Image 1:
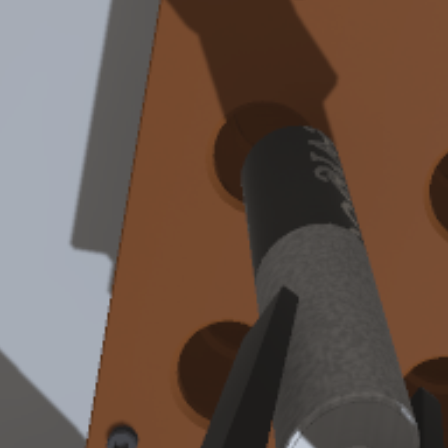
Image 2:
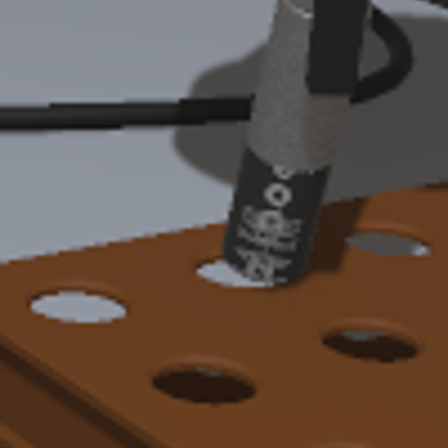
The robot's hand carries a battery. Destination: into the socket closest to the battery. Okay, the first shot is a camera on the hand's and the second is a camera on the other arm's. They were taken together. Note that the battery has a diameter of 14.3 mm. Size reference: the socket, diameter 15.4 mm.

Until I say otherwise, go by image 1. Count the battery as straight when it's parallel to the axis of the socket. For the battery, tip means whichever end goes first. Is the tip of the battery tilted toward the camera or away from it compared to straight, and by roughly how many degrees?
Toward the camera, 3°
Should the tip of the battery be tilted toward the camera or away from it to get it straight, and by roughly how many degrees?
Away from the camera, 3°
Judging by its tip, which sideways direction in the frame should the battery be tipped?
Right
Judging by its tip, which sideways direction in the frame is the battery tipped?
Left
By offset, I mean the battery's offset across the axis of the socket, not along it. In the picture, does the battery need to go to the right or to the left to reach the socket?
It needs to go to the left.
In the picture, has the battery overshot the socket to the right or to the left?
It has overshot to the right.
